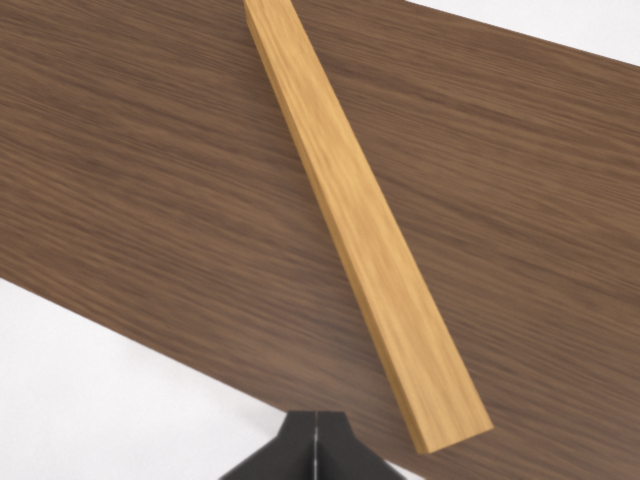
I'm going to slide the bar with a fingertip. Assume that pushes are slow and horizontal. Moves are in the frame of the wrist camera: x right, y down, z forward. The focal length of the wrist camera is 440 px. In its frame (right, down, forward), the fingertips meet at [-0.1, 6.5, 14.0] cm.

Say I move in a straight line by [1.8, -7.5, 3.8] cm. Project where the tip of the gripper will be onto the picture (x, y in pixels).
[361, 215]

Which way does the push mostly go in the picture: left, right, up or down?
up

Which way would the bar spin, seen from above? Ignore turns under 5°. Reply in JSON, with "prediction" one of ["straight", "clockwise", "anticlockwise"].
{"prediction": "anticlockwise"}

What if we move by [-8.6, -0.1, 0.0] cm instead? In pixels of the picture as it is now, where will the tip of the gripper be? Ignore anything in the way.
[45, 440]

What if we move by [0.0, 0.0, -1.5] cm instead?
[315, 468]
